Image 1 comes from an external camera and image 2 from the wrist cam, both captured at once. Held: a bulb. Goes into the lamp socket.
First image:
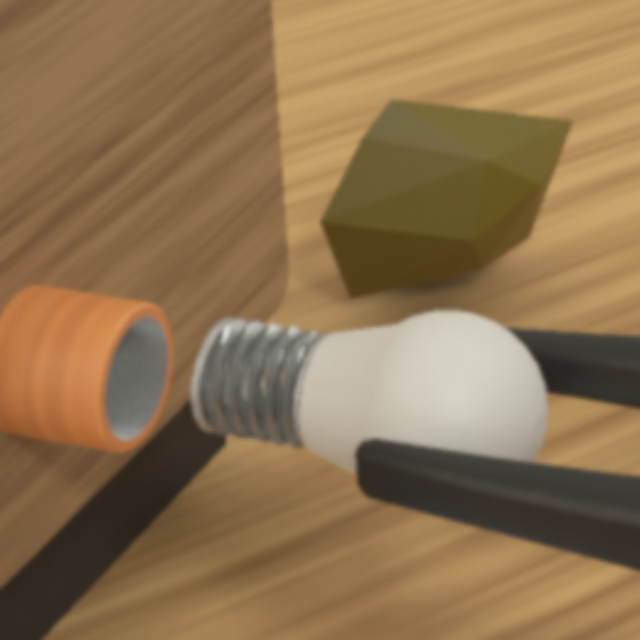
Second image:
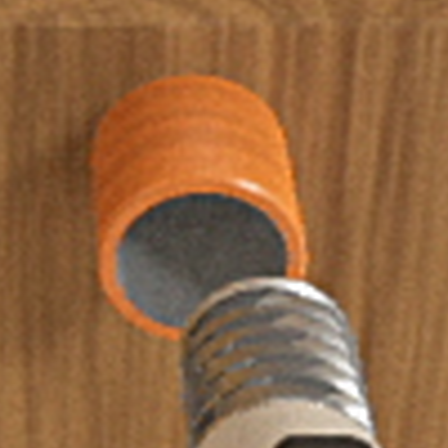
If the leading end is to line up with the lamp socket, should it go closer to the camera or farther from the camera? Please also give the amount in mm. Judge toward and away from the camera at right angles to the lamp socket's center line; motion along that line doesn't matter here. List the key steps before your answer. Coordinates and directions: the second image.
The second image: leading end at x=263, y=341, lamp socket at x=200, y=263
The first image: leading end at x=217, y=374, lamp socket at x=137, y=378
Let g be the gap along the axis, d the offset away from the second image's camera, and s the offset to the right in the second image
s ≈ 4.2 mm
In the second image it looks 6.4 mm out along the axis: 0.64 g + 0.77 d - 0.02 s = 6.4
In the first image it looks 8.9 mm out along the axis: 0.89 g + 0.34 d - 0.31 s = 8.9
Solving: g = 12.1 mm, d = -1.6 mm
Answer: Farther, 1.6 mm
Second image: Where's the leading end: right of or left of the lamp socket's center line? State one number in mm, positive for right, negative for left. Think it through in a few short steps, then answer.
Leading end at x=263, y=341, lamp socket at x=200, y=263
Gap along the axis ≈ 12.1 mm
Pushed straight in, it lands at x=248, y=242
Its miss has a component of 49.7 px right
Scale that way ≈ 11.84 px/mm
Offset = 49.7 / 11.84 = 4.2 mm
Answer: 4.2
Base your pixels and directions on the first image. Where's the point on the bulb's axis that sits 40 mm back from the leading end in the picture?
x=535, y=427
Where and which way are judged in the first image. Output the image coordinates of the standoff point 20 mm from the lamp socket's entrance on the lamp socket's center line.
x=289, y=404
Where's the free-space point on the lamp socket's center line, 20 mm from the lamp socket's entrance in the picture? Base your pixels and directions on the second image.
x=222, y=437
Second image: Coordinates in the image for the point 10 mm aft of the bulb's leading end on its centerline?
x=279, y=436
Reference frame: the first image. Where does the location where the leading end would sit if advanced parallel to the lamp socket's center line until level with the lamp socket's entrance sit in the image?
x=125, y=358
